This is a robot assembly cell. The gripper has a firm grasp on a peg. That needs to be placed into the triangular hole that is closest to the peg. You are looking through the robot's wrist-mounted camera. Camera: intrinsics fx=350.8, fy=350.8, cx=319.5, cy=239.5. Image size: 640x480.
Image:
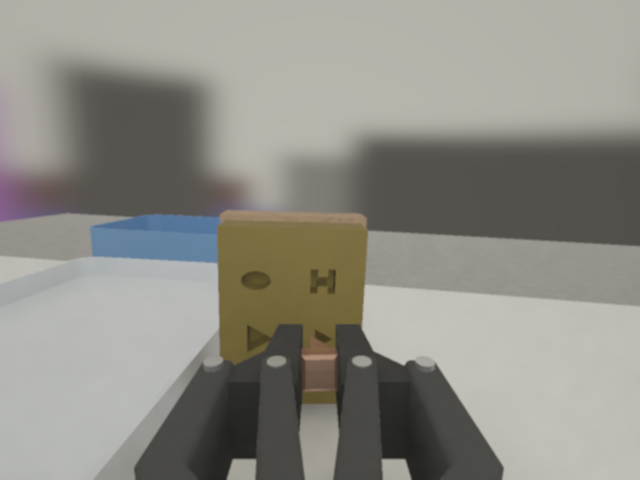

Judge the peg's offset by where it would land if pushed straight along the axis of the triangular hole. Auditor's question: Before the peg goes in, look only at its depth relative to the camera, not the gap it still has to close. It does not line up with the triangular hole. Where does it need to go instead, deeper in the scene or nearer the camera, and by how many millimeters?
Deeper in the scene, 1.4 mm

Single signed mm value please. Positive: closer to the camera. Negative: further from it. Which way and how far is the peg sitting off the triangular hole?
1.4

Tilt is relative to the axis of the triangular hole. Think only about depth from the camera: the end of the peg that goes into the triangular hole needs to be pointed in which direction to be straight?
Toward the camera

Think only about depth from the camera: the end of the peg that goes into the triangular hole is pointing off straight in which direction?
Away from the camera

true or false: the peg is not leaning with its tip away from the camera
false

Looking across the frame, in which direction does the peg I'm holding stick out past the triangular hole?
To the left.
